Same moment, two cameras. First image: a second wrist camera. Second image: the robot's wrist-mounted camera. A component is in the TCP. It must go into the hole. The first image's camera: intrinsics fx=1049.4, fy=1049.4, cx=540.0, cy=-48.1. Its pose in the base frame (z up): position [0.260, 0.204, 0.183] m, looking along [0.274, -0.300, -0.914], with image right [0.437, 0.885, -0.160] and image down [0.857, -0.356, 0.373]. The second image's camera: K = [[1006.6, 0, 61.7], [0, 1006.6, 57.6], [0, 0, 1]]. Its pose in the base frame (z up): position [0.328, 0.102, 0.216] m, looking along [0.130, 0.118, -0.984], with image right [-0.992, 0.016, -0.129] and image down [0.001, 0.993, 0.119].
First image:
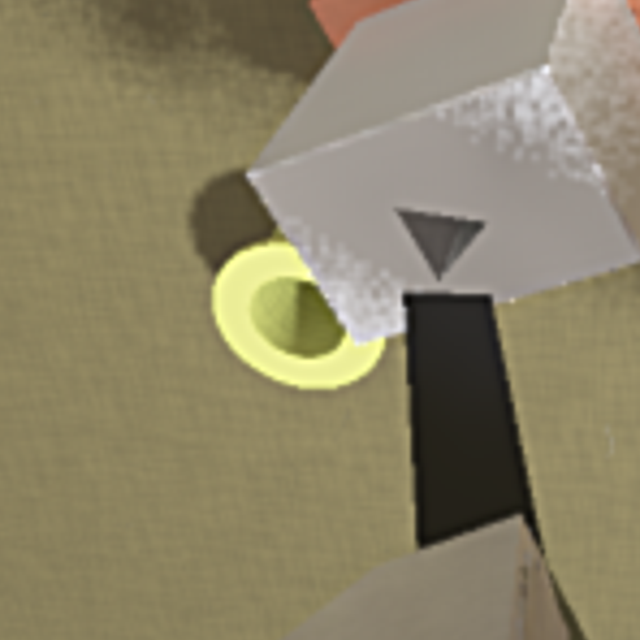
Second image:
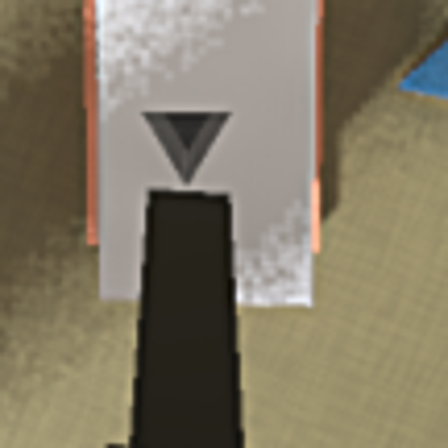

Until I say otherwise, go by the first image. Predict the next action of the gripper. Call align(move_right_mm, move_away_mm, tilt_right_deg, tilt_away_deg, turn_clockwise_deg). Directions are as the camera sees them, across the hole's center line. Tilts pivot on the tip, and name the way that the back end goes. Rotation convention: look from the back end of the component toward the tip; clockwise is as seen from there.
align(-4.0, 4.4, -14, 15, -3)
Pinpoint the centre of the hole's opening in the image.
(440, 237)
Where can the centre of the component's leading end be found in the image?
(444, 312)
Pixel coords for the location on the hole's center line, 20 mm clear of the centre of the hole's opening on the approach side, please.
(400, 337)
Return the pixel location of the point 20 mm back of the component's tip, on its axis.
(456, 417)
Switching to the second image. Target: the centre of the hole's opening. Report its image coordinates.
(186, 137)
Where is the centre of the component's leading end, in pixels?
(187, 207)
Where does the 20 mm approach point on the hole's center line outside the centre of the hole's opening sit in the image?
(185, 167)
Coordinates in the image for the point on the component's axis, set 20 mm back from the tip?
(186, 306)
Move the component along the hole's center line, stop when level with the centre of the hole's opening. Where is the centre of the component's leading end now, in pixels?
(188, 176)
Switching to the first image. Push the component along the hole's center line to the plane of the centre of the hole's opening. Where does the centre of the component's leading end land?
(475, 224)
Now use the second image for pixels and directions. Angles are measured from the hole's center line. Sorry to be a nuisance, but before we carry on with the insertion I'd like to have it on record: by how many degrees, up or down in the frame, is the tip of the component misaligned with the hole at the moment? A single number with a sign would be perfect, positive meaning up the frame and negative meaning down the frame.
+20°
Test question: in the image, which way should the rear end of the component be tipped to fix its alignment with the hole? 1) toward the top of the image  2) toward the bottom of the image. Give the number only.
1
